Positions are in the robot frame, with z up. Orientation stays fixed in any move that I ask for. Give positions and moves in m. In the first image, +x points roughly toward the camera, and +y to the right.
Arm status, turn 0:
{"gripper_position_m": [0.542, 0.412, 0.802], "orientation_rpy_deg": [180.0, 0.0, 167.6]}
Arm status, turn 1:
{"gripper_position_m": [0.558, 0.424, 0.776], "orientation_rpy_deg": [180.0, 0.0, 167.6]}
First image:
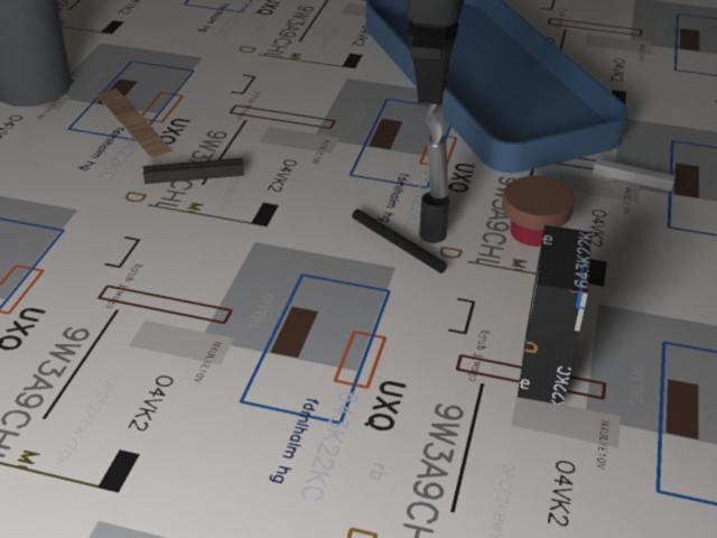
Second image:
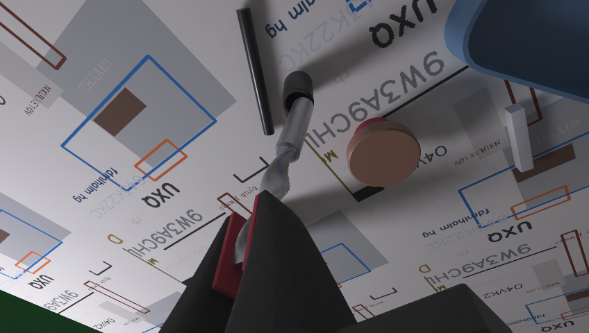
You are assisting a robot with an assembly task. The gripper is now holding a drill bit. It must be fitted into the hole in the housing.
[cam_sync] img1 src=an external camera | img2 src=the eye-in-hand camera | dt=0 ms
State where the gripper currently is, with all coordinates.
[0.558, 0.424, 0.776]
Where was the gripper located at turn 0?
[0.542, 0.412, 0.802]
